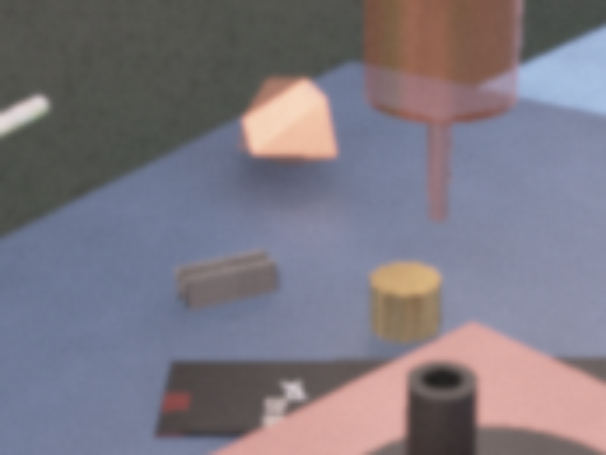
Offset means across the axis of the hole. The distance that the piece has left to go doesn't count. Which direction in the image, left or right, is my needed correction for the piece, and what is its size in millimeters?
Right, 1 mm
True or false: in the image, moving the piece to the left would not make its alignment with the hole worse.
False
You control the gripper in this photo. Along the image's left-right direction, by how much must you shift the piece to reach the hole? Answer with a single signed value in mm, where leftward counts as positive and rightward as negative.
-1 mm
